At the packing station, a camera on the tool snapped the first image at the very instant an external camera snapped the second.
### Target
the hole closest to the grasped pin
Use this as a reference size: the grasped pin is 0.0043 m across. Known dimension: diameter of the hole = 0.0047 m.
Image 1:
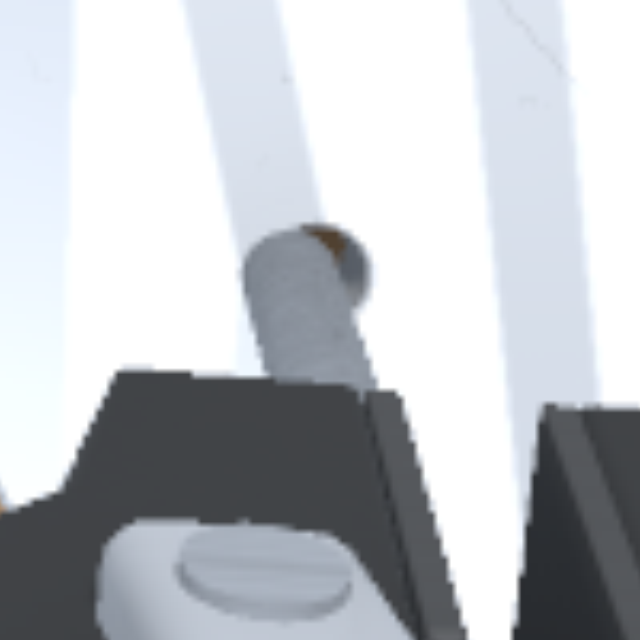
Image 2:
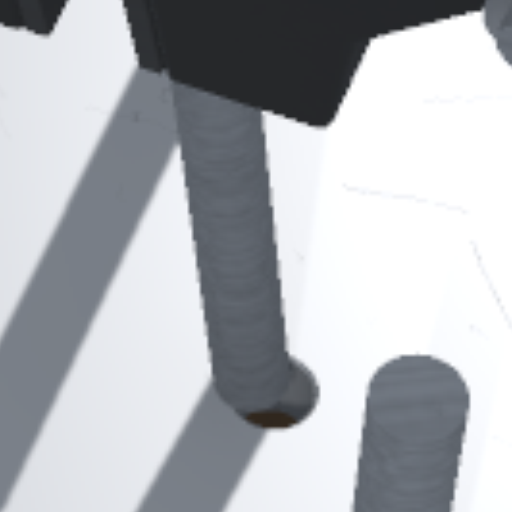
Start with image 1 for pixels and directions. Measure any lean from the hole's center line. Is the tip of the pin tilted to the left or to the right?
The tip is tilted to the right.
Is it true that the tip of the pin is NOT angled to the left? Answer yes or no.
yes
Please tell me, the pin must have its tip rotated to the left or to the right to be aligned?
To the left.
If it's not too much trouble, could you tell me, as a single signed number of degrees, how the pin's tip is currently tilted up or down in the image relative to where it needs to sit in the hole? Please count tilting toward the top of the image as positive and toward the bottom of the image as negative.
+4°
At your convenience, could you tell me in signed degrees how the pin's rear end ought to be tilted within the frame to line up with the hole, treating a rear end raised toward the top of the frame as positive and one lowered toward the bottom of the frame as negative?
+4°
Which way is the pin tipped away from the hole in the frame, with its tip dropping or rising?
rising
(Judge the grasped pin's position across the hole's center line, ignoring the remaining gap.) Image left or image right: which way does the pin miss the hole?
Image left
